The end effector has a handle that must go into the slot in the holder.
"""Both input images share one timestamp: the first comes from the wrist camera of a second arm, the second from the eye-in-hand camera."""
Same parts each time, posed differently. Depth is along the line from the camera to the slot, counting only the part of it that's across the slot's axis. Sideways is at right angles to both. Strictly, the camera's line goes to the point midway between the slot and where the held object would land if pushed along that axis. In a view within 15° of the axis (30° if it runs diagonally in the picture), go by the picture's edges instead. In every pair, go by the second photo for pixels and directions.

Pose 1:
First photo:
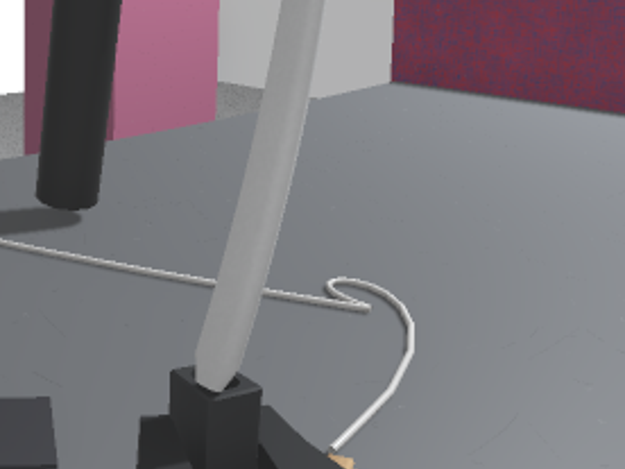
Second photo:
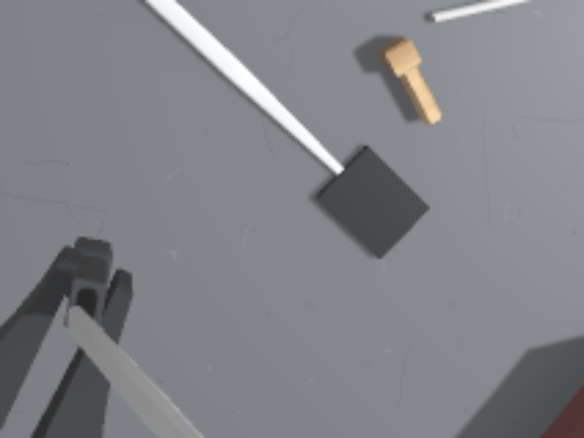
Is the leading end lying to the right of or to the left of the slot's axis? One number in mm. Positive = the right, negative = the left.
-3
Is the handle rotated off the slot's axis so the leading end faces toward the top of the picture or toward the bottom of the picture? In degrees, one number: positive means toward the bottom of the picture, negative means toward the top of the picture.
-3
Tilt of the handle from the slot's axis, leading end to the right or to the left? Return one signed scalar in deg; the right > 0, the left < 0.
-17
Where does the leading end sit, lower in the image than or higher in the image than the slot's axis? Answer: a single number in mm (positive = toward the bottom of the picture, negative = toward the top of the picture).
3

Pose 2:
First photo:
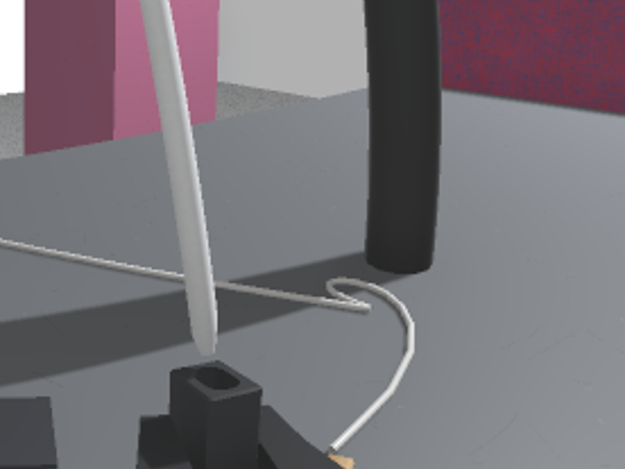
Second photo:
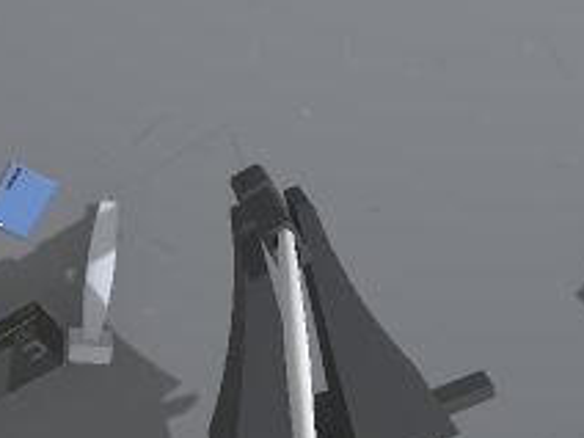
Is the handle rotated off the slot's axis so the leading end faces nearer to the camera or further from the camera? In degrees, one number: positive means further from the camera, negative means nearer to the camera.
0
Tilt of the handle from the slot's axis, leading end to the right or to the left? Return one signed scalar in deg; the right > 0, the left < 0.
8
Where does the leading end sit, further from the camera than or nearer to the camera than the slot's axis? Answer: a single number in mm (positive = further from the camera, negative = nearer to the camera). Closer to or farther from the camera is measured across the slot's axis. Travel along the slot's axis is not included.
-4

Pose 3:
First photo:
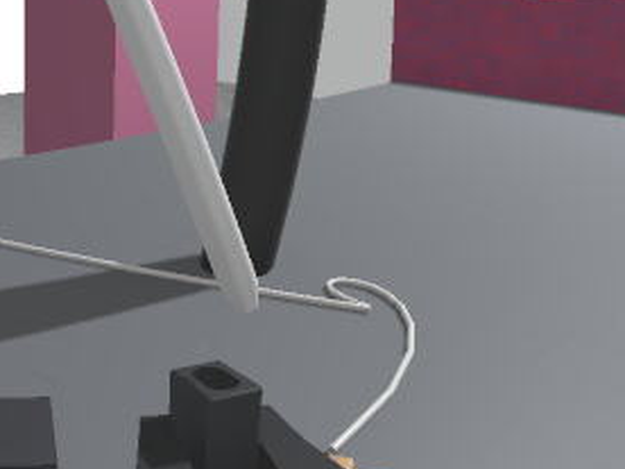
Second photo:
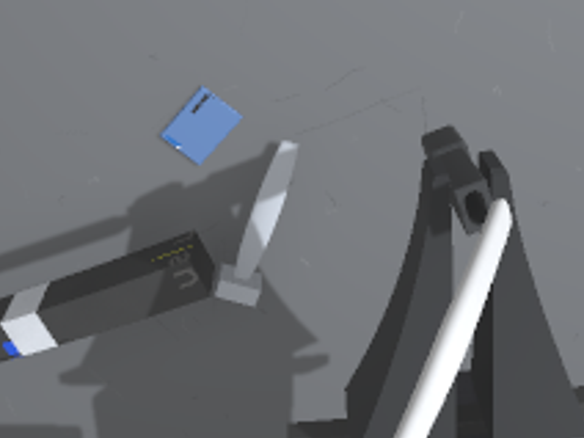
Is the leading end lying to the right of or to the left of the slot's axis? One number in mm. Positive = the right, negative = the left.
5
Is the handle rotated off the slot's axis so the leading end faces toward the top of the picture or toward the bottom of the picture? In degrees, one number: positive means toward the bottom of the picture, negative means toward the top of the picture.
-9
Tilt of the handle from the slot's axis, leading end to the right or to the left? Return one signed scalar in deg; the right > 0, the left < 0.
20
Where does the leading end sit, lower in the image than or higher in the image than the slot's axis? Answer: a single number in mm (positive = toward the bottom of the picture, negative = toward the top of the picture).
-3
